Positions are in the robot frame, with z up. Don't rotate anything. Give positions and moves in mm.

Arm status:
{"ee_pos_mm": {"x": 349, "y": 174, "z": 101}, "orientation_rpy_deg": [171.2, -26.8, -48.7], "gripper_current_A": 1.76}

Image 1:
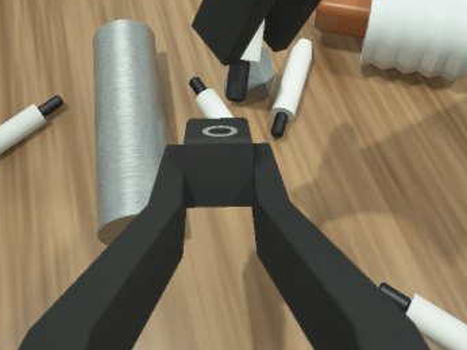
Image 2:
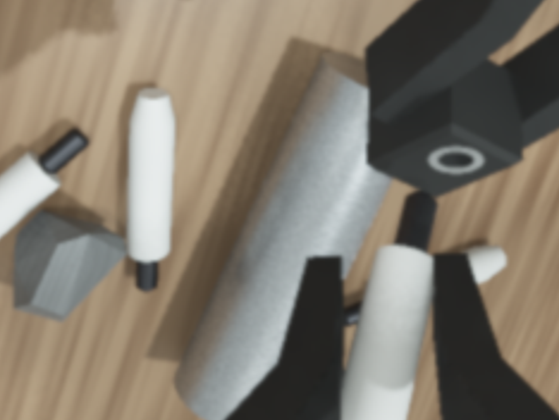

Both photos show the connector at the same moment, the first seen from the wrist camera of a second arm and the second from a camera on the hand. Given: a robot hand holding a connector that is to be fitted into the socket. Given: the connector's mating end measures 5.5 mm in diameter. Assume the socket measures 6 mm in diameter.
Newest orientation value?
[171.2, -26.8, -48.7]
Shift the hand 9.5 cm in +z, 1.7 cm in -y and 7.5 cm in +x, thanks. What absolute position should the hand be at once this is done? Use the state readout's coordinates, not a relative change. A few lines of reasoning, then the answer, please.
Now at {"x": 349, "y": 174, "z": 101}
Move by {"x": 75, "y": -17, "z": 95}
x: 349 + 75 = 424
y: 174 - 17 = 157
z: 101 + 95 = 196
So: {"x": 424, "y": 157, "z": 196}
